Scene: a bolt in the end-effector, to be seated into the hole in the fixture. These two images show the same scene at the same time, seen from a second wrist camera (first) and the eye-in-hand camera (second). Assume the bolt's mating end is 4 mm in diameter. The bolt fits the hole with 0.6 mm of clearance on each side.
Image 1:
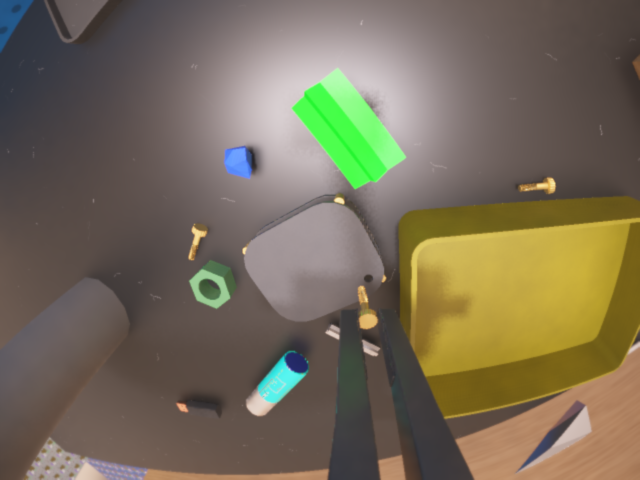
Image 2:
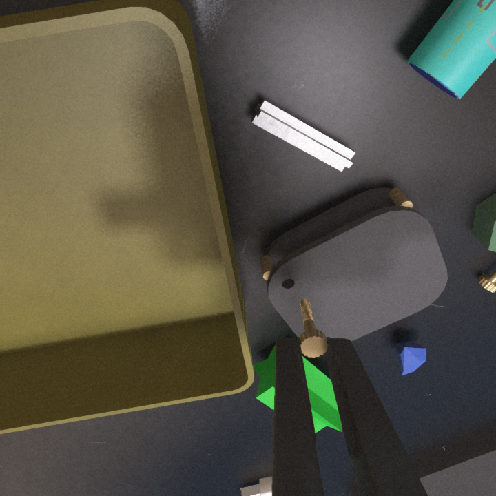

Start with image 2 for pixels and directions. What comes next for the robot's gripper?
Swing the bolt's back end 4 degrees to the right and 8 degrees further from the camera, pivoting on its tip. Shift the bolt 4.1 mm to the left and 1.2 mm nearer to the camera. Then guide it straight in.
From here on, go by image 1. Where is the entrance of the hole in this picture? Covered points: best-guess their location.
(368, 278)
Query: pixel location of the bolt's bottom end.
(361, 289)
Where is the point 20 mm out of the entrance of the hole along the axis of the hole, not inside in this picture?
(370, 298)
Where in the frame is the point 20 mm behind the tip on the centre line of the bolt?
(366, 315)
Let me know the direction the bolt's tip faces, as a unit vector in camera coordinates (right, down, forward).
[-0.01, -0.49, 0.87]
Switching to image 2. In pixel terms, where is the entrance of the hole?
(288, 283)
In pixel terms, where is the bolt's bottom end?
(304, 302)
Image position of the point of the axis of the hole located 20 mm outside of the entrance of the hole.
(298, 319)
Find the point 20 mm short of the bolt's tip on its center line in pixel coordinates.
(312, 338)
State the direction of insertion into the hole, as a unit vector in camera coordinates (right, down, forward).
[-0.10, -0.58, 0.81]
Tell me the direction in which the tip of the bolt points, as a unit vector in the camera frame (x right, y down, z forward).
[-0.01, -0.49, 0.87]
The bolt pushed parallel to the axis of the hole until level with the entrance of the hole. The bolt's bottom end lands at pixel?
(298, 283)
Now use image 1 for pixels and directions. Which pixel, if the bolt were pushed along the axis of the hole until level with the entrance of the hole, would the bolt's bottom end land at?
(360, 278)
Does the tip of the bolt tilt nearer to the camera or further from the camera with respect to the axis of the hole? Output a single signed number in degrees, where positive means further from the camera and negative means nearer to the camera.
-8
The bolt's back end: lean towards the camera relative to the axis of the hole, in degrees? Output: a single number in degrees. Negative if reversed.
-8
